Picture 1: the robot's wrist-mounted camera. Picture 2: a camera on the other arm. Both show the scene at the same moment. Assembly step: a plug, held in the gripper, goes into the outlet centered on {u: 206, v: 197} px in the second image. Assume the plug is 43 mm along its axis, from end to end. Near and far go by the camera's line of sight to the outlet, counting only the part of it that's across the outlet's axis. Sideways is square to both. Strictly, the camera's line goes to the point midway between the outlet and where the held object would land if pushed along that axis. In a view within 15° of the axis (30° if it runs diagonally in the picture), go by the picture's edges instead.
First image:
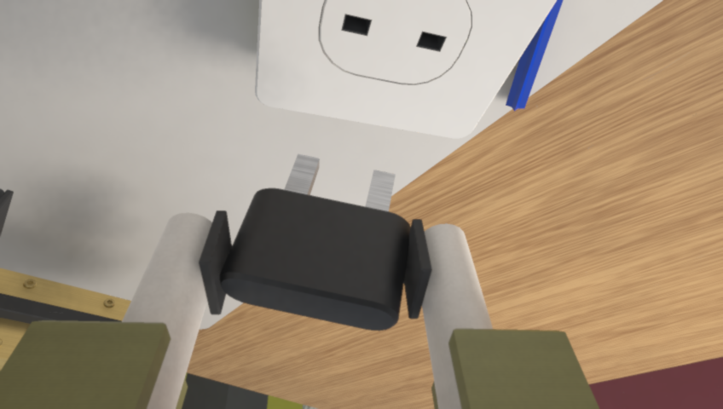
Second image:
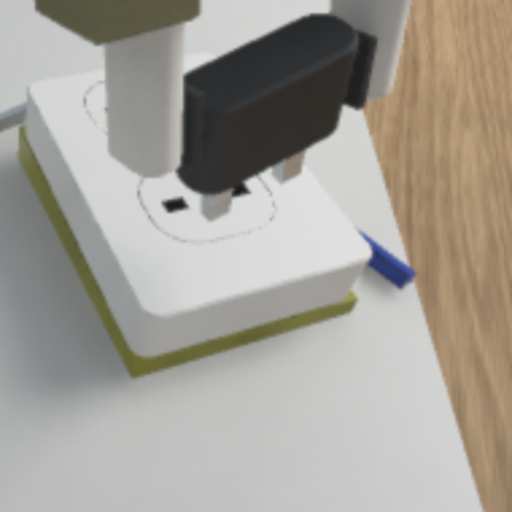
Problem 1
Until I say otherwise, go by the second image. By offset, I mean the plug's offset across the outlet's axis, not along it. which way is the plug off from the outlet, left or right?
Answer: right
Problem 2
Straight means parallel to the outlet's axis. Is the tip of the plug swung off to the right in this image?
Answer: Yes.
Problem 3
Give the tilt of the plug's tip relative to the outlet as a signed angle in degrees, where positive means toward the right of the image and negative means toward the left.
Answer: +9°
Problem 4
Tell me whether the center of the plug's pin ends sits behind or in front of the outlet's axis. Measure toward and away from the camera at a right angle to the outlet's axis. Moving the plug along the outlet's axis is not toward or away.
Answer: In front
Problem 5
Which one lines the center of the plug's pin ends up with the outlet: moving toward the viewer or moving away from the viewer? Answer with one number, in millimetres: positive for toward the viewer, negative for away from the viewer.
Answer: -24.7
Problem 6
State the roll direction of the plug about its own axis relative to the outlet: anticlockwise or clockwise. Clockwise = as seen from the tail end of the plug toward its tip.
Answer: Anticlockwise
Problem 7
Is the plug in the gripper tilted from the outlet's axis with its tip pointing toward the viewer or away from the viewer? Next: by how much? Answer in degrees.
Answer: 7 deg away
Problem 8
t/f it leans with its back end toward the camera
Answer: true
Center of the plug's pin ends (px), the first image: (346, 167)
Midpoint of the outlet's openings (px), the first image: (394, 33)
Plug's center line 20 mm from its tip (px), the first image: (330, 223)
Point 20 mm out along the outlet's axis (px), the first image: (398, 81)
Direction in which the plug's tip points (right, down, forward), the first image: [0.18, -0.78, 0.60]
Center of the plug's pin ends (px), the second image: (250, 194)
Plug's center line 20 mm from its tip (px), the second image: (258, 138)
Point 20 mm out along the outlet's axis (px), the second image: (221, 149)
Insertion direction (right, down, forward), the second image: [-0.07, 0.64, 0.77]
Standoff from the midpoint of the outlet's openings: 29.3 mm
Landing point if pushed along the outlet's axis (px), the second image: (223, 265)
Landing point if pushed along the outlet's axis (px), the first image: (347, 97)
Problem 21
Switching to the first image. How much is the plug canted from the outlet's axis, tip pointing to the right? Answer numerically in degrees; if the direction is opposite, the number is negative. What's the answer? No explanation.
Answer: +11
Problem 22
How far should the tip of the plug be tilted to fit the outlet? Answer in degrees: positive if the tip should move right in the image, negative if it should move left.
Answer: -11°
